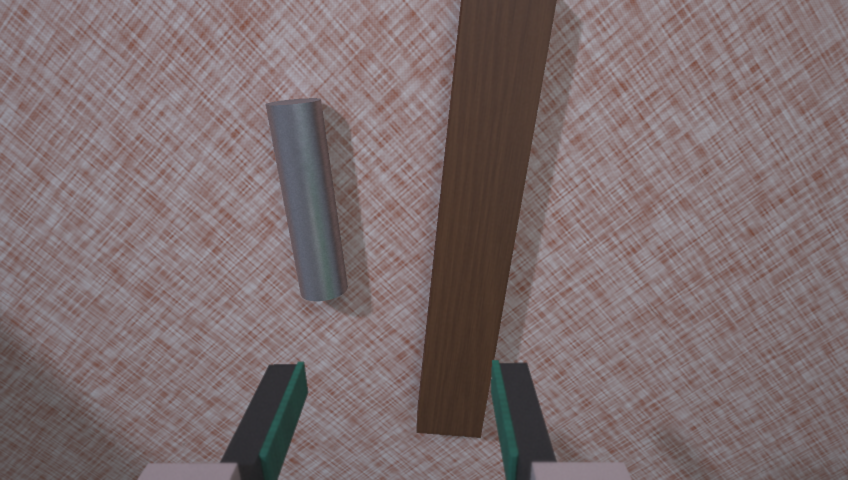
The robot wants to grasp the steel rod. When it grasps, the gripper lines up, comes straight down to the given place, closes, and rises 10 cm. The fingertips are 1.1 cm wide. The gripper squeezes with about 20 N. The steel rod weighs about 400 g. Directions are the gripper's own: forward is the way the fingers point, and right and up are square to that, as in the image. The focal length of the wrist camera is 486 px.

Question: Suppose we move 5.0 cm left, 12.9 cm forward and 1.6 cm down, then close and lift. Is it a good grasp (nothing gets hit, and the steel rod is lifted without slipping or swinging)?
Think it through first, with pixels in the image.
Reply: Open fingertips: [274, 248] and [368, 247]
Their height above the table: 0.9 cm
Way in: clear.
The fingers overlap it by 1.7 cm from their tips.
Width at the pads: 2.5 cm
Once gripped, the pads press on it head-on.
Weight: about 400 g
Center of mass: [310, 202], 2.7 cm horizontally from the middle of where it's gripped
The pads can hold that.
Answer: Yes.
